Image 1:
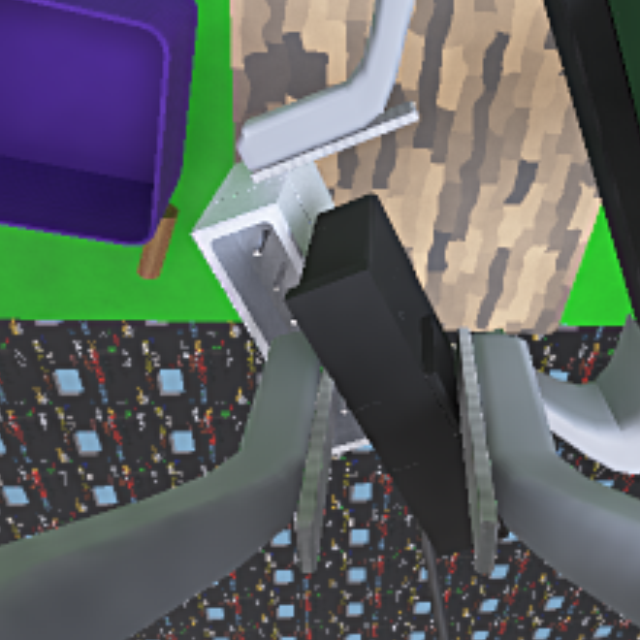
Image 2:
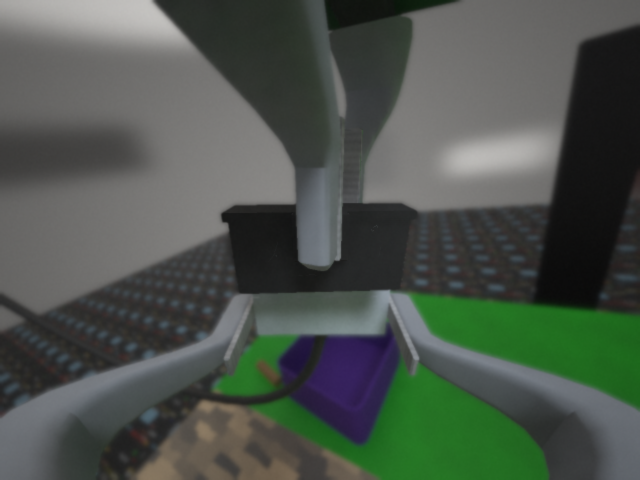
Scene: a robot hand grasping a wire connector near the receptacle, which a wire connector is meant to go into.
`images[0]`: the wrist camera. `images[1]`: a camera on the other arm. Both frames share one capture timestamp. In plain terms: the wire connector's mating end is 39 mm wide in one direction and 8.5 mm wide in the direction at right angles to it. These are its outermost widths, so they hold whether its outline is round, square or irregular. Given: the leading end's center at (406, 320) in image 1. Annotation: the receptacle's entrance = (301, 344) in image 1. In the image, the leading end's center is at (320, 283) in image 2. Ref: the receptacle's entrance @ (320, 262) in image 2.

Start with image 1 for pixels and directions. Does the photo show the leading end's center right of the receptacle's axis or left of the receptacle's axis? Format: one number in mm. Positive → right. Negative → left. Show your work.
Leading end at (406, 320), receptacle at (301, 344)
Gap along the axis ≈ 1.7 mm
Pushed straight in, it lands at (406, 312)
Its miss has a component of 99.7 px right
Scale that way ≈ 7.11 px/mm
Offset = 99.7 / 7.11 = 14.0 mm
Final answer: 14.0
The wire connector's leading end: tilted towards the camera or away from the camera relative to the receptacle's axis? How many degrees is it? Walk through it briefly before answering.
Leading end at (406, 320)
10 mm back along its center line: (406, 369)
If it were straight, that would be at (406, 370)
The difference has a component of 0.3 px towards the camera
At about 6.52 px/mm, that's 0.3 / 6.52 = 0.0 mm
Its tail end leans asin(0.0 / 10) = 0° that way
Final answer: 0°
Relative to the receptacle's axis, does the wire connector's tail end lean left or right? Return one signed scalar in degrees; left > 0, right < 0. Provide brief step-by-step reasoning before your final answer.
Leading end at (406, 320)
10 mm back along its center line: (406, 369)
If it were straight, that would be at (406, 370)
The difference has a component of 0.7 px right
At about 8.16 px/mm, that's 0.7 / 8.16 = 0.1 mm
Its tail end leans asin(0.1 / 10) = 1° that way, so its leading end points left
Final answer: -1
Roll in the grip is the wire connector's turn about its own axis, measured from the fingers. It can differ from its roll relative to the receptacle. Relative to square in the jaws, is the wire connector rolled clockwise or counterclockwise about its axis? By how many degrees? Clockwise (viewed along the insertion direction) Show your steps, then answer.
Across its leading end, its midline runs from (377, 330) to (434, 309)
Square in the fingers, that would run from (374, 319) to (437, 320)
So it's rolled about 24° counterclockwise
Final answer: Counterclockwise, 24°
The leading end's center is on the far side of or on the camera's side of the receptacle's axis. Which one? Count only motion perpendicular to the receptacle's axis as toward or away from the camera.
Camera's side
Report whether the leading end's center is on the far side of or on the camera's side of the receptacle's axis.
Camera's side
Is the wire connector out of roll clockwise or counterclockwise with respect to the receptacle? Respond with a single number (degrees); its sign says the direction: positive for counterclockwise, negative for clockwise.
2
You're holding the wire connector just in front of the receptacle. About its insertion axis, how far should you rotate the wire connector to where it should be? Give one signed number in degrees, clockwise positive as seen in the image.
+2°
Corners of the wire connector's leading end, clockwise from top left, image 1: (314, 214), (375, 190), (485, 410), (431, 428)
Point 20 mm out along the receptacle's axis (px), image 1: (275, 458)
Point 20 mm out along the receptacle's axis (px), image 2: (320, 201)
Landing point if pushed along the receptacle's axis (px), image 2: (320, 289)
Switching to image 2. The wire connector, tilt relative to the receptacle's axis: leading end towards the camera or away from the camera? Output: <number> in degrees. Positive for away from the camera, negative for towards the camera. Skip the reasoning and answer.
1
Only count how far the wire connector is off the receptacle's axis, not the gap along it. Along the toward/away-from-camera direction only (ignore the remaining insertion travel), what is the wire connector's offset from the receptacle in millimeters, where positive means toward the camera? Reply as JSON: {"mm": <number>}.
{"mm": 15.8}
